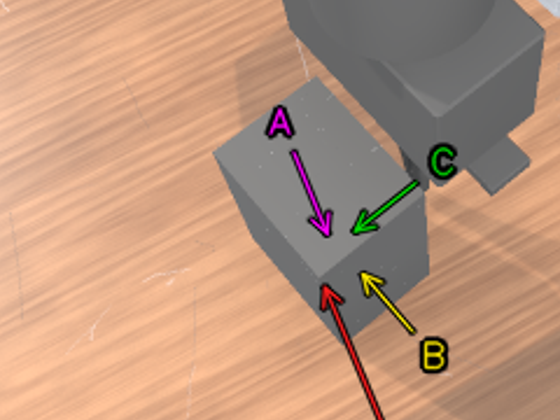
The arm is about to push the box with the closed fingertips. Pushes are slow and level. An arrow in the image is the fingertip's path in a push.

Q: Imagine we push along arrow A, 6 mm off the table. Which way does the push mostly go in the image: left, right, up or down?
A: down

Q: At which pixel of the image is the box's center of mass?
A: (330, 218)

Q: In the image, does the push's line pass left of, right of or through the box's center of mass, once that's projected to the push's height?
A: Through it

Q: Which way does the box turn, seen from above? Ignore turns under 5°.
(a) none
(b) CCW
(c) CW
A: a
